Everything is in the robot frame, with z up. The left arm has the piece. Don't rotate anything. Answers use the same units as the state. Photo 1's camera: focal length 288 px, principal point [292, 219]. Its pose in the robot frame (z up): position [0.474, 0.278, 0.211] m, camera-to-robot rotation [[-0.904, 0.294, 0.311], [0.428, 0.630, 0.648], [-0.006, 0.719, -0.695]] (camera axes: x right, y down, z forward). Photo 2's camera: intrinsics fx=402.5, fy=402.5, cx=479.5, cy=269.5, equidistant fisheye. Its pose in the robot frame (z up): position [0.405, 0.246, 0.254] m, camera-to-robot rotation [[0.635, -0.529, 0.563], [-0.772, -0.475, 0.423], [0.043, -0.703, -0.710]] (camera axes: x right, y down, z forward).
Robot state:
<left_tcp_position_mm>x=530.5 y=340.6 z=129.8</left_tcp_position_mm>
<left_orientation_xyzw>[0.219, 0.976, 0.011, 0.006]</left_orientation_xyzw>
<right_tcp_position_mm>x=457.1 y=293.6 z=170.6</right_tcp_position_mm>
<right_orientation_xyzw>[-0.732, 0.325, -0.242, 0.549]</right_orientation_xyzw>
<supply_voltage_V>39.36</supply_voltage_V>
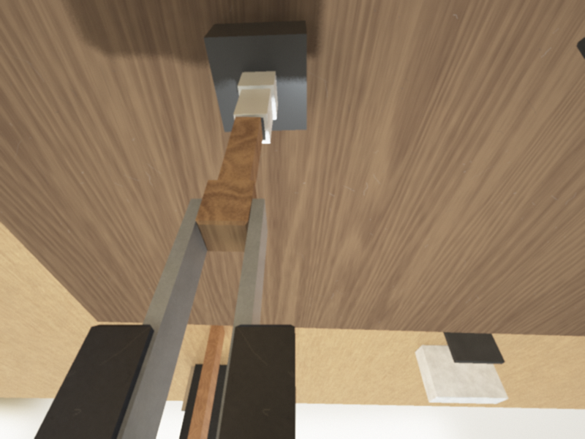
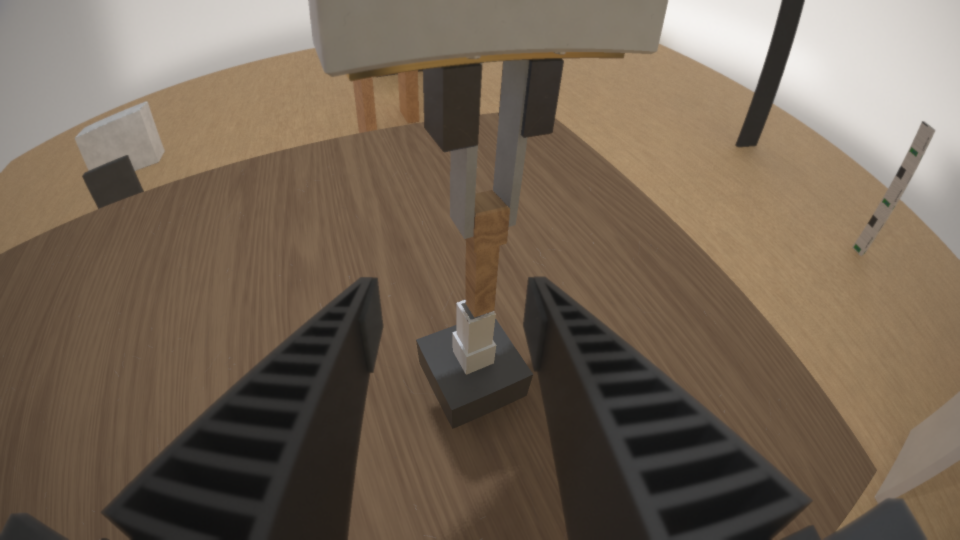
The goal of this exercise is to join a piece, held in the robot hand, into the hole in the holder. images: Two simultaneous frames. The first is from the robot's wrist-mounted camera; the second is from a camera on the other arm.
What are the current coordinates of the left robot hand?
x=530.5 y=340.6 z=129.8
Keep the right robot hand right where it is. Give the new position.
x=457.1 y=293.6 z=170.6
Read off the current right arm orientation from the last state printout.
[-0.732, 0.325, -0.242, 0.549]
